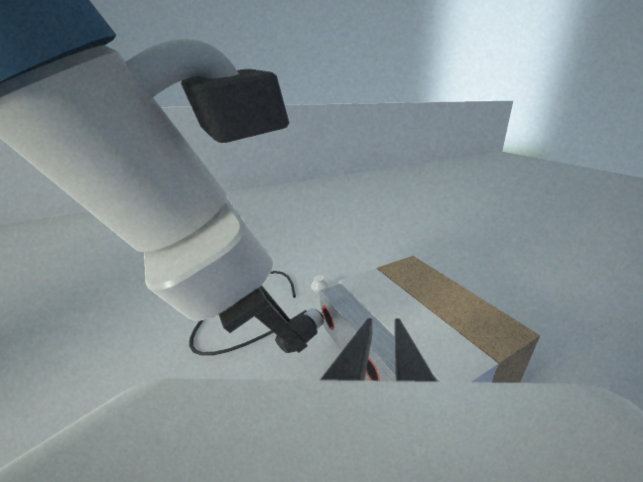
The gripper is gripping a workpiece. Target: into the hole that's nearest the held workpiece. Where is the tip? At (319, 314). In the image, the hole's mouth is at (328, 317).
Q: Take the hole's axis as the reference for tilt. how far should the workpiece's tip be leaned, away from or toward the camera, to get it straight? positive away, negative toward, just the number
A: -8°

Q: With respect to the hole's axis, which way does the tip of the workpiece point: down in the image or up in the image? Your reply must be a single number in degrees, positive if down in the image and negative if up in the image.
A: -18

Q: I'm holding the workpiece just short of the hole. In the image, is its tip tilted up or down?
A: Up

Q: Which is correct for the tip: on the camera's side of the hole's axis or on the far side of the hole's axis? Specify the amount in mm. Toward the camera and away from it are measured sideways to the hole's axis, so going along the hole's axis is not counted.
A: Can't tell exactly from this view: probably between 7.0 mm to the camera's side and 8.0 mm to the far side. A closer look or another angle would help.
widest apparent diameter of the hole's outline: 21 px
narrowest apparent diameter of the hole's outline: 6 px
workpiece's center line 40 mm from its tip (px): (285, 342)
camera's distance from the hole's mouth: 28.4 cm
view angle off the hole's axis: 74 degrees
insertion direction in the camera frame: [0.82, -0.31, 0.47]
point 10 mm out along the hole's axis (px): (318, 321)
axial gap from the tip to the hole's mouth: 5.9 mm
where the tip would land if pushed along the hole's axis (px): (324, 312)
